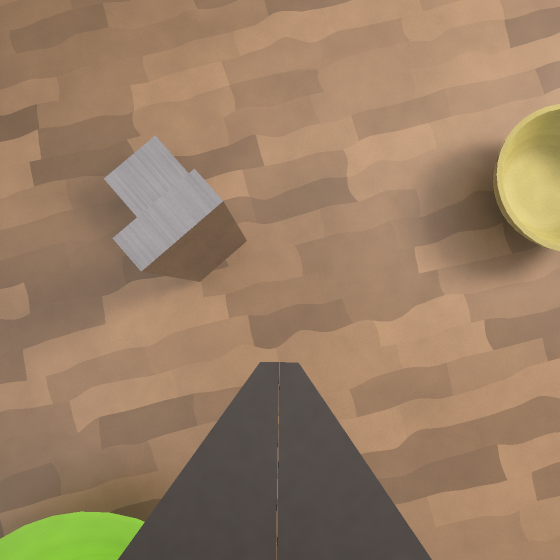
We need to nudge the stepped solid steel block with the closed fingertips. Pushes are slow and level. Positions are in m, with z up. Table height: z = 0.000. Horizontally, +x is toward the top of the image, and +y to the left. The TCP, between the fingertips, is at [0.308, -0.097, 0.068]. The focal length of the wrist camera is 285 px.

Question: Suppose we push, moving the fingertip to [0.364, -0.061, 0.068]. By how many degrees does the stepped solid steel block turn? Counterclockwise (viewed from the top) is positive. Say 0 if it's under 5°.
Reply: 0
